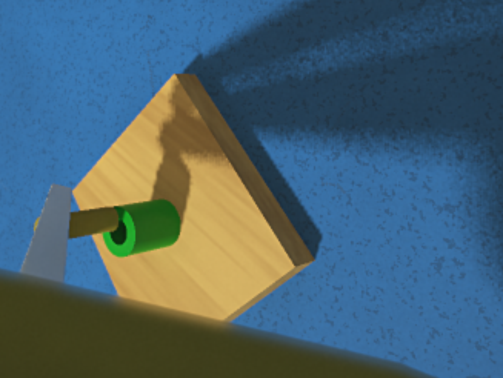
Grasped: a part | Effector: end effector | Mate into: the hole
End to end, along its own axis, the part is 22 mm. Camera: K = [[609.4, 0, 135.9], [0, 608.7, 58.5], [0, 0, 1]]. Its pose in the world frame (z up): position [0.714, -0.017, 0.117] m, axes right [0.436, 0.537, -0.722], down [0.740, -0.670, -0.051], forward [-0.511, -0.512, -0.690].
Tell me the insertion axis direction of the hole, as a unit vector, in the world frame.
[0.00, 0.00, -1.00]
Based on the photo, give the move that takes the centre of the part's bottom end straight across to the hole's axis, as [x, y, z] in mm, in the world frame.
[3.5, -1.0, 0.0]
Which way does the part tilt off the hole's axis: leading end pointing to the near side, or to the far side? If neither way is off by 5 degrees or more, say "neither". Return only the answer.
neither
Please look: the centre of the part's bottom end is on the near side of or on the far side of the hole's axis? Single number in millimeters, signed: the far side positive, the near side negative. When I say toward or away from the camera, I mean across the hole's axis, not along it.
1
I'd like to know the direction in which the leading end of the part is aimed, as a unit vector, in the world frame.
[0.00, -0.01, -1.00]
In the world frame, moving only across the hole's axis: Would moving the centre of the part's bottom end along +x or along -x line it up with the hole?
+x
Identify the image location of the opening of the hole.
x=118, y=231
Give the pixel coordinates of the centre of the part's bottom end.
x=110, y=218
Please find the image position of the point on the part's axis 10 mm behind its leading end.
x=81, y=223
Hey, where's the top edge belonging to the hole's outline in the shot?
x=115, y=218
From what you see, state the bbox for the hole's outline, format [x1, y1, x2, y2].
[109, 217, 127, 245]
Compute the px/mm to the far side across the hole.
2.5
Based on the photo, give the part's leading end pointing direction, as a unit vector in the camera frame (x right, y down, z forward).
[0.72, 0.06, 0.69]
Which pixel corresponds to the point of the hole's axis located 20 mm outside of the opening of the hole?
x=56, y=243
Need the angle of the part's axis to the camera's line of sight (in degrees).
49
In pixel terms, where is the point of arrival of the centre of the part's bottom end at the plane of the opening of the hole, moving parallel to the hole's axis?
x=114, y=218
